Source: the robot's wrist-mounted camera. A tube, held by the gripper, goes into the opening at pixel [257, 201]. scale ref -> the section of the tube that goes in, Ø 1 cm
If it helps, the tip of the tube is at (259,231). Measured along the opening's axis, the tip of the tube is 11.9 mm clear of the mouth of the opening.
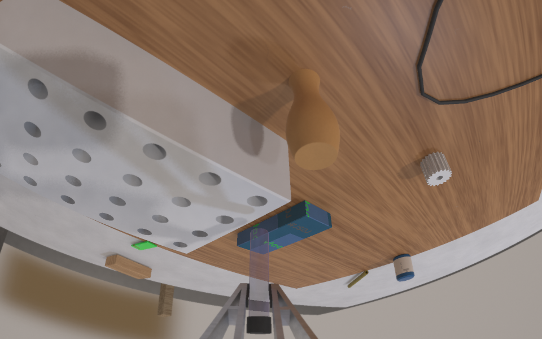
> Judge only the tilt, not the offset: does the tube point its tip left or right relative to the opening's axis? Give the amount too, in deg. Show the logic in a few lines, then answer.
Tip at (259,231)
50 mm back along its center line: (259,322)
If it were straight, that would be at (259,322)
The difference has a component of 0.0 px left
At about 2.06 px/mm, that's 0.0 / 2.06 = 0.0 mm
Its back end leans asin(0.0 / 50) = 0° that way
Answer: 0°
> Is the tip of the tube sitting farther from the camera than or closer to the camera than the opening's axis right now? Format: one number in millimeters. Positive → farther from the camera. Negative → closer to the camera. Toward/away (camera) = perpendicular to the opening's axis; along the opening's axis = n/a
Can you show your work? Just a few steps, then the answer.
Tip at (259,231), opening at (257,201)
Gap along the axis ≈ 11.9 mm
Pushed straight in, it lands at (259,212)
Its miss has a component of 11.5 px farther from the camera
Scale that way ≈ 0.89 px/mm
Offset = 11.5 / 0.89 = 12.9 mm
Answer: +12.9
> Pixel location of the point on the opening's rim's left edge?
(246,201)
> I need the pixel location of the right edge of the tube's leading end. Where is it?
(267,231)
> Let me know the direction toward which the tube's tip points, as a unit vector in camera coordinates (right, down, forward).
[-0.01, -0.79, 0.61]
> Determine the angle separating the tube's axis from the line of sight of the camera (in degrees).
65
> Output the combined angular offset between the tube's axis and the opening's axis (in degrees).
0
